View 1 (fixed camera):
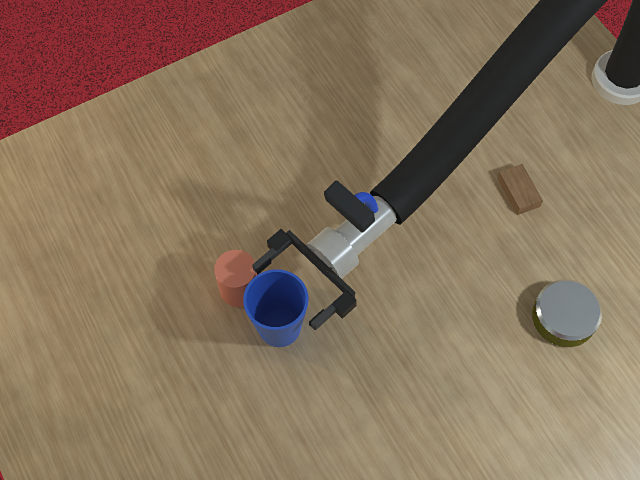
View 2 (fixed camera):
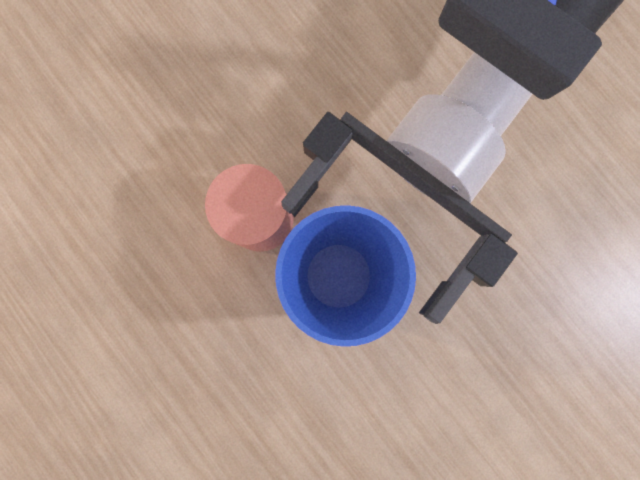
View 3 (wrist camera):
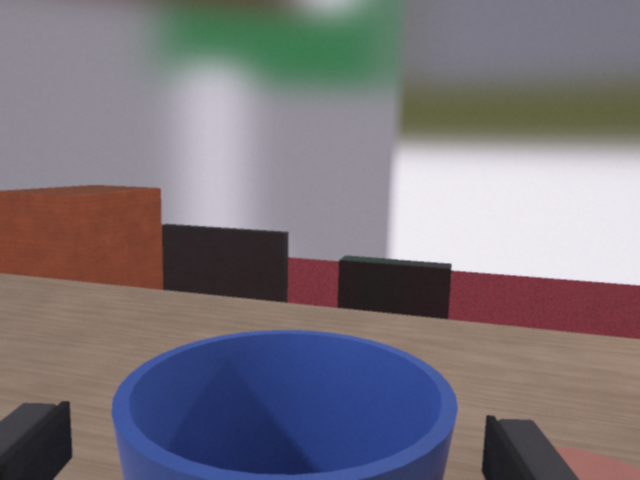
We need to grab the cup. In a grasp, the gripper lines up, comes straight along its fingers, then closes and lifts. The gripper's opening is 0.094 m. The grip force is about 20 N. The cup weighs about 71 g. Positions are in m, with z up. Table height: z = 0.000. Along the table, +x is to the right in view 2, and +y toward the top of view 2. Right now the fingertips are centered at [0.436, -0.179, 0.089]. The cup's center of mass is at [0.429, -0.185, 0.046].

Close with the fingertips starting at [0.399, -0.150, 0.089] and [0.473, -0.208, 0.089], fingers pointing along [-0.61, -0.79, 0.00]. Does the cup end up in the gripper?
Yes
